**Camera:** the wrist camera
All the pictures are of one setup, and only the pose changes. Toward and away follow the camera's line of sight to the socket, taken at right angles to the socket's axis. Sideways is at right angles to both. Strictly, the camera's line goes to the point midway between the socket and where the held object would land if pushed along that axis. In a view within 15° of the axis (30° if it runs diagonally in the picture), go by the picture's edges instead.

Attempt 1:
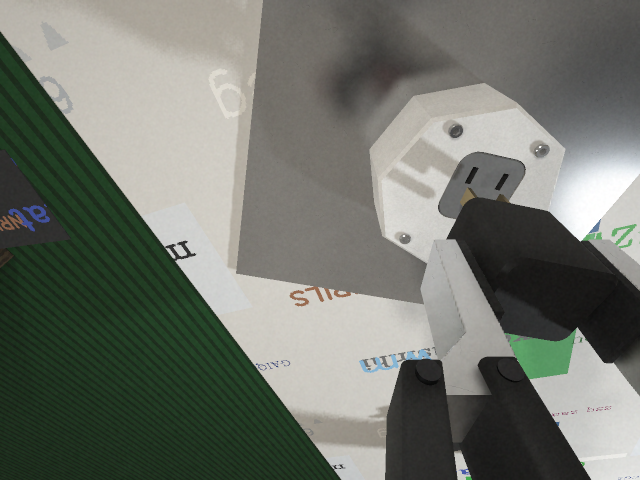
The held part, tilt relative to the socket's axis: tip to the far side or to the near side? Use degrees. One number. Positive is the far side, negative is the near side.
+2.3
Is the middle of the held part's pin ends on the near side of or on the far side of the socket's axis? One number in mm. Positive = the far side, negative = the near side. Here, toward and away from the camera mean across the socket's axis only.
0
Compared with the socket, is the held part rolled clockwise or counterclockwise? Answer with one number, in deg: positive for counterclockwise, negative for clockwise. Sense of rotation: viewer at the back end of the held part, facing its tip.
+0.9
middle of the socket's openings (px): (480, 190)
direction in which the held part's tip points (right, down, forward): [0.04, -0.58, 0.82]

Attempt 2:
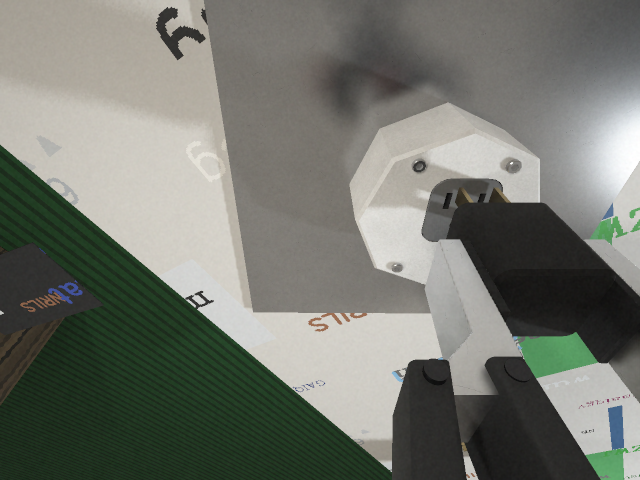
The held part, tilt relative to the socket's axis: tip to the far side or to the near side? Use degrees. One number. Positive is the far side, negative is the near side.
0.0
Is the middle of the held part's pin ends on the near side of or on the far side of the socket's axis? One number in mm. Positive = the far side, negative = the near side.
-1
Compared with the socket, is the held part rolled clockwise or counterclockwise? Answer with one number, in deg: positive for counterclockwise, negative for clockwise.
+0.5
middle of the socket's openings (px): (460, 212)
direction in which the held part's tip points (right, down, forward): [0.00, -0.62, 0.79]

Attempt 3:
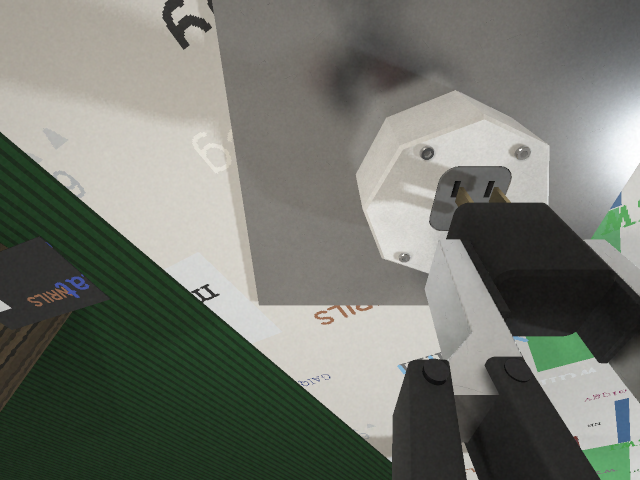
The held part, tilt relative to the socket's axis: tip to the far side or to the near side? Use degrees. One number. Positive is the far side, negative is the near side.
0.0
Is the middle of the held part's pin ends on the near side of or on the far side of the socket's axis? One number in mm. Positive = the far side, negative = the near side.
0
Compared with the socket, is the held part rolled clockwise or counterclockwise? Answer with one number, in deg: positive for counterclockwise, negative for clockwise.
0.0
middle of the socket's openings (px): (468, 200)
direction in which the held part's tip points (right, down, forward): [0.00, -0.62, 0.78]

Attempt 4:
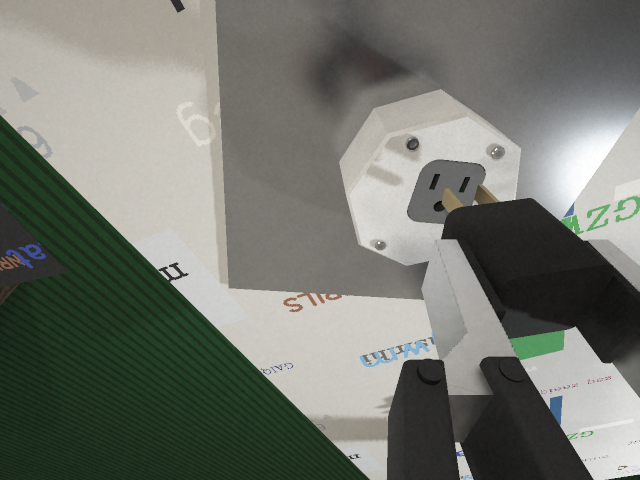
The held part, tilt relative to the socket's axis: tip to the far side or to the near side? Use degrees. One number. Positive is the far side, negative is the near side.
-4.3
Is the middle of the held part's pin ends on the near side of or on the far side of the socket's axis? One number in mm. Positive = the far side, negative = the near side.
-2
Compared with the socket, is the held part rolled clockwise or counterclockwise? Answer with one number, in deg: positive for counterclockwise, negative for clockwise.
+10.6
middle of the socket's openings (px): (445, 194)
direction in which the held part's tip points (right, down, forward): [-0.14, -0.63, 0.77]

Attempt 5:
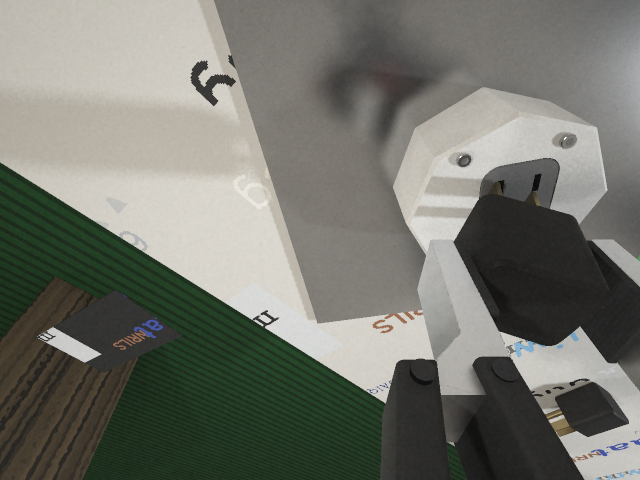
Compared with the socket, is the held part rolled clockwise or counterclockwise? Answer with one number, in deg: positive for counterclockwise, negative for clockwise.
-20.6
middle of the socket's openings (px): (515, 197)
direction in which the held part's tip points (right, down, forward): [0.28, -0.63, 0.73]

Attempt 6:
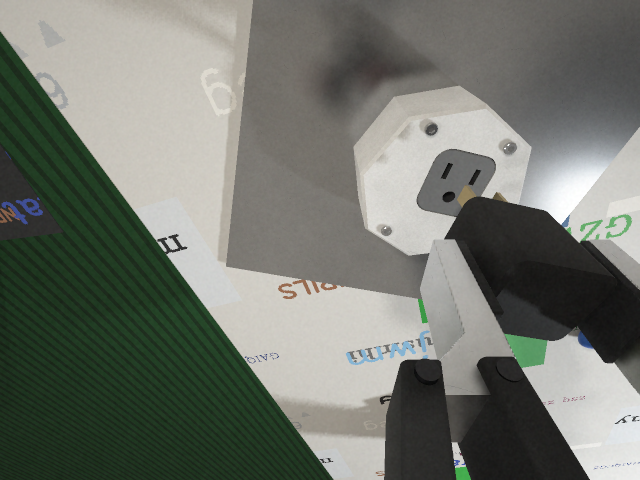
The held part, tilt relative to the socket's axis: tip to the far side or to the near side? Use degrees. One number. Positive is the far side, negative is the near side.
-0.2
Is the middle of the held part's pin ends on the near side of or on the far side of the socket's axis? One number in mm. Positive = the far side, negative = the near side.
0
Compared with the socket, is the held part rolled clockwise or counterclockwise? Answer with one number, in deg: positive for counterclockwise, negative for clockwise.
0.0
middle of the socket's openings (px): (455, 185)
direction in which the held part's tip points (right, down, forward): [0.00, -0.60, 0.80]

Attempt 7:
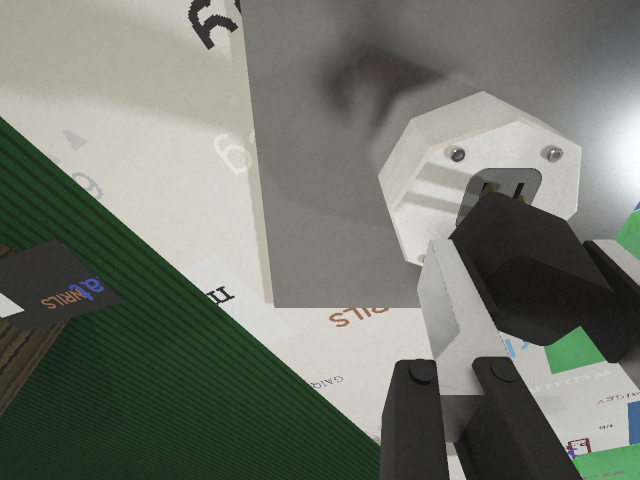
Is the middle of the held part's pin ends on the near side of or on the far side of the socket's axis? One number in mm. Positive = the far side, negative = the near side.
-2
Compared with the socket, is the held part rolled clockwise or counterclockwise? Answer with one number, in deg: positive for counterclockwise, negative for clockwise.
-18.9
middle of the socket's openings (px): (496, 203)
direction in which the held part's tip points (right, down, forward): [0.18, -0.62, 0.76]

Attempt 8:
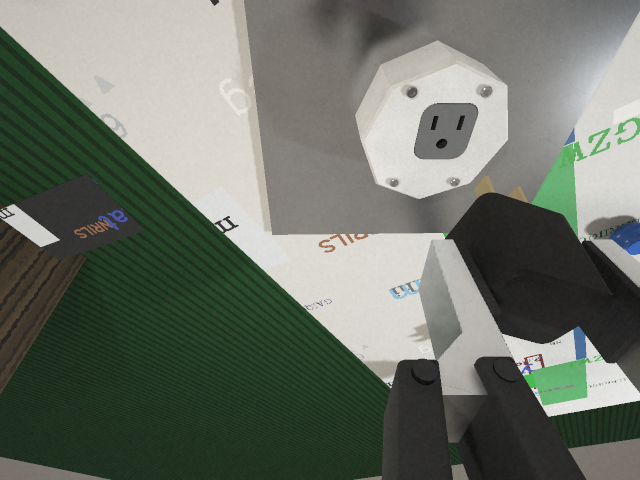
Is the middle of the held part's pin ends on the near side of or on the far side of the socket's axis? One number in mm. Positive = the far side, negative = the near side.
-1
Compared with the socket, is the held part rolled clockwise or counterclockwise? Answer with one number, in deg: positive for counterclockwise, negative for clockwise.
-15.7
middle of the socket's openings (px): (444, 132)
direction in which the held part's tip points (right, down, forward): [0.12, -0.70, 0.70]
